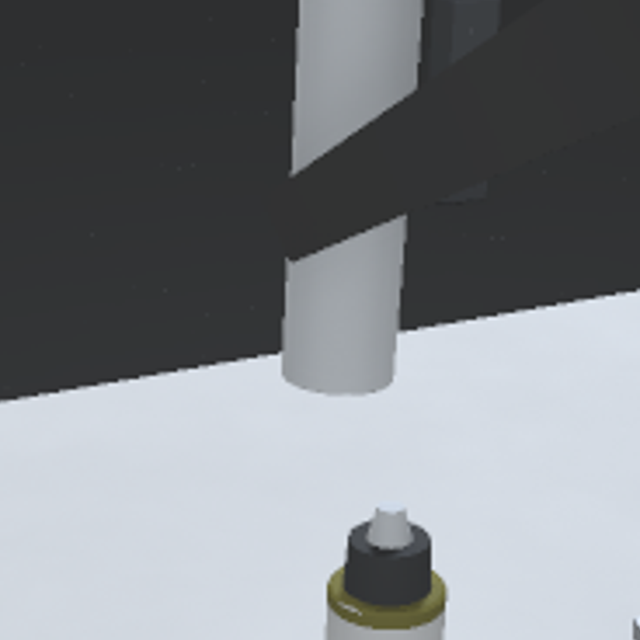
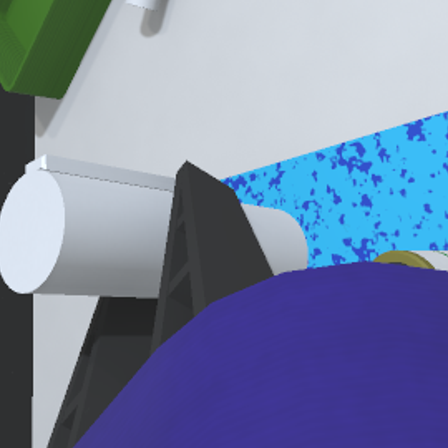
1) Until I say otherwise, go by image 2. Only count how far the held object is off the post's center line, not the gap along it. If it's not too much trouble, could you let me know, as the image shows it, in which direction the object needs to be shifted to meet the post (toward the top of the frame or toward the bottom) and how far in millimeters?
Toward the bottom of the frame, 9.0 mm
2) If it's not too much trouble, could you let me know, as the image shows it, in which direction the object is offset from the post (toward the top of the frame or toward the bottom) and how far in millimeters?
Toward the top of the frame, 9.0 mm
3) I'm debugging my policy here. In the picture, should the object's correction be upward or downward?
Downward
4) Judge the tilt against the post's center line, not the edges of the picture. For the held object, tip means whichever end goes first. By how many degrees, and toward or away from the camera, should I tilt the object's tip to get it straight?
3.4 degrees, toward the camera.
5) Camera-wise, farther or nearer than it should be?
Farther
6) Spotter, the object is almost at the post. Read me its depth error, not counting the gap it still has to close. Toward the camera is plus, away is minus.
-5.8 mm
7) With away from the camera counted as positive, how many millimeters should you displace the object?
-5.8 mm
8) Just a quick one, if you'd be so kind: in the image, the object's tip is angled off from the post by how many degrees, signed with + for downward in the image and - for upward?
+3.2°
